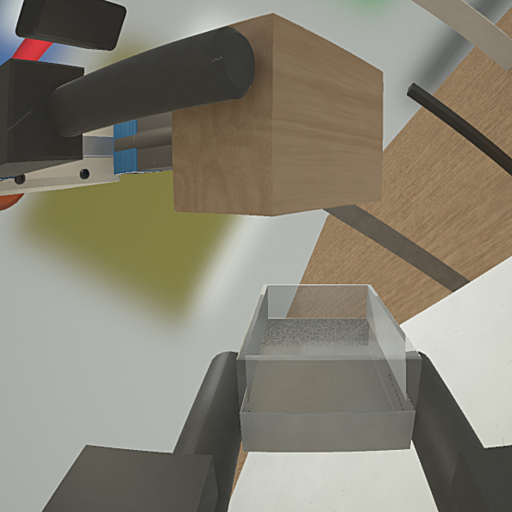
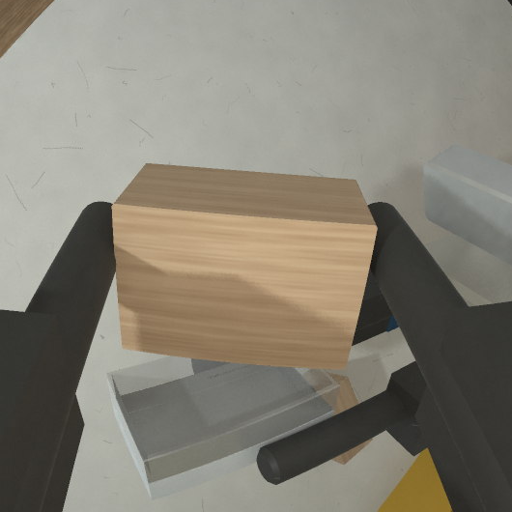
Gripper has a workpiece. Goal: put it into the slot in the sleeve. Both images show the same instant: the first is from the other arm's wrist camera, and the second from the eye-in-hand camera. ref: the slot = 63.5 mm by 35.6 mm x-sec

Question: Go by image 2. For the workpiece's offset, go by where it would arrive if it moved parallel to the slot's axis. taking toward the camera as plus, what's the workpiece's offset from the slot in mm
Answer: +7.3 mm
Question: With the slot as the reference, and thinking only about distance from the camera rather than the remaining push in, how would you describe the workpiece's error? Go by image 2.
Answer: Closer to the camera than the target
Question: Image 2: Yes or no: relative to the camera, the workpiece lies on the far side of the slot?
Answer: No
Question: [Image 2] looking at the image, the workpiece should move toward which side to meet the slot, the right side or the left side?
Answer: the left side
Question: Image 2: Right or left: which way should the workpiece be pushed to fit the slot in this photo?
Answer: It should be pushed to the left.
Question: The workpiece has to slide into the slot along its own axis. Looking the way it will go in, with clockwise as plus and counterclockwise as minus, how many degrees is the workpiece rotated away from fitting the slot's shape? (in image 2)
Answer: +32°
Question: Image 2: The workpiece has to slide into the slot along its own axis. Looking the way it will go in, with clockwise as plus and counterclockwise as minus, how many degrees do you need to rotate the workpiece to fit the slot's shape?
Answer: -32°
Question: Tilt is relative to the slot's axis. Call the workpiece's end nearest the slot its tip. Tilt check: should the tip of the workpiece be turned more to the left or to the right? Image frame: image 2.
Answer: right
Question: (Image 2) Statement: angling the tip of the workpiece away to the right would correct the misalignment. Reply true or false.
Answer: true
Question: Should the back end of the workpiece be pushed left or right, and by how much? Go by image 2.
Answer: Left, 2°
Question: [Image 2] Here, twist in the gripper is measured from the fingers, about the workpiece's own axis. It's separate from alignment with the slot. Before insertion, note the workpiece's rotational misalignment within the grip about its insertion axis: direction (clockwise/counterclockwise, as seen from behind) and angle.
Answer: Clockwise, 7°
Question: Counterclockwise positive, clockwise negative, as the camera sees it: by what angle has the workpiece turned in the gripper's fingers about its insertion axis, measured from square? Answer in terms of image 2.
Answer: -7°
